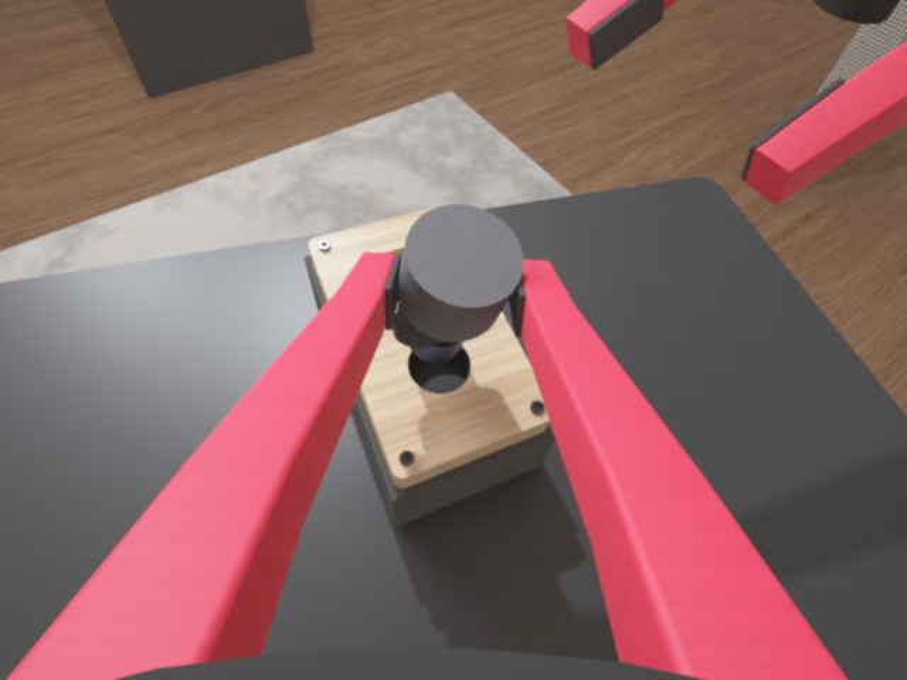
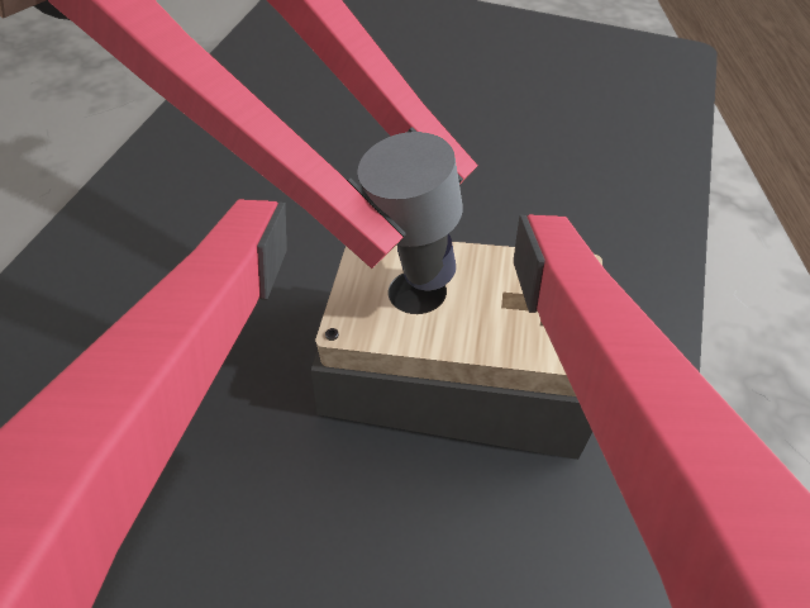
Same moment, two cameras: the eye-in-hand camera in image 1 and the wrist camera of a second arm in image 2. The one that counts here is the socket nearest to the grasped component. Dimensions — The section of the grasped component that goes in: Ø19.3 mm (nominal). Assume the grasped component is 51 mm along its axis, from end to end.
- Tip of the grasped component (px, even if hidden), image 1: (434, 336)
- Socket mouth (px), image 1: (439, 364)
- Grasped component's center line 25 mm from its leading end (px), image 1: (447, 301)
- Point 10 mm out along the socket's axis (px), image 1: (441, 350)
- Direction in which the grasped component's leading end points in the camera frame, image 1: [-0.19, 0.41, 0.89]
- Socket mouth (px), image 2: (417, 291)
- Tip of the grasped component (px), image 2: (430, 270)
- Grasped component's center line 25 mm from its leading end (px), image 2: (419, 222)
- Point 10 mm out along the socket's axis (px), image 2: (416, 273)
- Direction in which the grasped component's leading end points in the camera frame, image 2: [0.18, 0.60, 0.78]
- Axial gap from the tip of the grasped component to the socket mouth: 1.15 cm
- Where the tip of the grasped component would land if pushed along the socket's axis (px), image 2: (431, 291)
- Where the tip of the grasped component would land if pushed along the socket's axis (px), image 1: (432, 352)
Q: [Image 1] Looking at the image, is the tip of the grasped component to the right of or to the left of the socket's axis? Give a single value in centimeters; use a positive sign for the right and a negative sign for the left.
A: -0.30
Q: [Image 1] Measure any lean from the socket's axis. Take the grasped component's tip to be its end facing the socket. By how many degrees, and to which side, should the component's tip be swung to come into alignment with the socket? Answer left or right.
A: 6 degrees, right
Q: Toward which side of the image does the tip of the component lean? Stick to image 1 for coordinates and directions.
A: Left
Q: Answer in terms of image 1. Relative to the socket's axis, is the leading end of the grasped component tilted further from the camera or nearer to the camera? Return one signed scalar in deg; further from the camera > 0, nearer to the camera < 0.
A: 4
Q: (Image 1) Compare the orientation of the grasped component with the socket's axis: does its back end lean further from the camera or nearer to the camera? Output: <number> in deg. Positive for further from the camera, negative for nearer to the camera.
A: -4
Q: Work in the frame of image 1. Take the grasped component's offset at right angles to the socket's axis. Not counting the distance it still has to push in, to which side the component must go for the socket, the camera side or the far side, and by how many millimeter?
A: To the camera side, 4.2 mm.
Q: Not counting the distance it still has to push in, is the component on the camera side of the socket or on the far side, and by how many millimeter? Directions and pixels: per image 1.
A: On the far side, 4.2 mm.
